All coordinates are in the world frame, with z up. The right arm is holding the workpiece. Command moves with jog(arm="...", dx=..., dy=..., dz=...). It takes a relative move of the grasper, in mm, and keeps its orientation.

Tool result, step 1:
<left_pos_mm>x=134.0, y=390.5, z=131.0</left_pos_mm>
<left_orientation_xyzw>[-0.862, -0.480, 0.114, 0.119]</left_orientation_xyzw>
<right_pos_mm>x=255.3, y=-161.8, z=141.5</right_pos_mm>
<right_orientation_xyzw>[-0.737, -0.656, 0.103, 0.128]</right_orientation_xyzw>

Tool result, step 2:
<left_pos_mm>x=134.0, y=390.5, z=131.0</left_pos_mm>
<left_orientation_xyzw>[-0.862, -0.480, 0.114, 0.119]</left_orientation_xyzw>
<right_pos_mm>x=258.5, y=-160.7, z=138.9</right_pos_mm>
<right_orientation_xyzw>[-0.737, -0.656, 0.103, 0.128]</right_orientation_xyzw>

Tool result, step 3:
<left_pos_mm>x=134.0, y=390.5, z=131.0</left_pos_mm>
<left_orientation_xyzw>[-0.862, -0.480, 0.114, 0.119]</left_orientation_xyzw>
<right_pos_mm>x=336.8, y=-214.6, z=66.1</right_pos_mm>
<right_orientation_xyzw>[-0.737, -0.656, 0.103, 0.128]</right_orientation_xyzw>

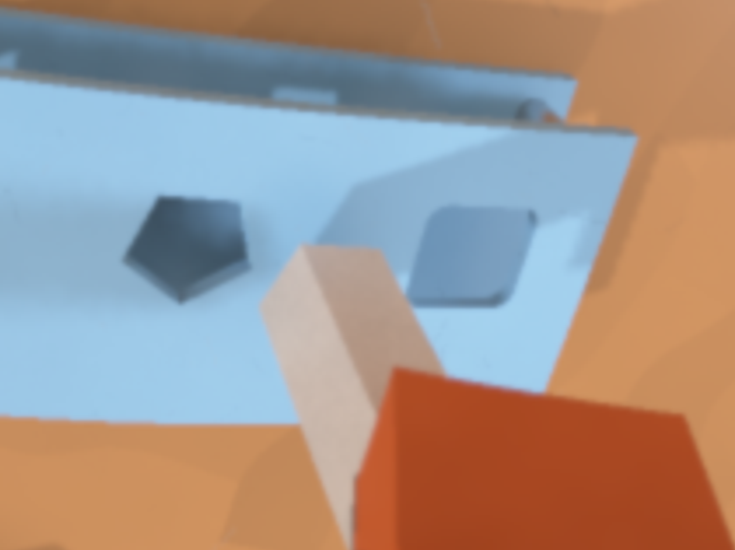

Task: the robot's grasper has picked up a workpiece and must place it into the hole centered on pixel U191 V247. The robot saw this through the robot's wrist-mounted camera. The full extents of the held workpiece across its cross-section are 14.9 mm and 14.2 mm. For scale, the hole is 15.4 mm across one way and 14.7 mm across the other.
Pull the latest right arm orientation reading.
[-0.737, -0.656, 0.103, 0.128]

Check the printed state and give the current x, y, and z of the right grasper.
x=336.8, y=-214.6, z=66.1
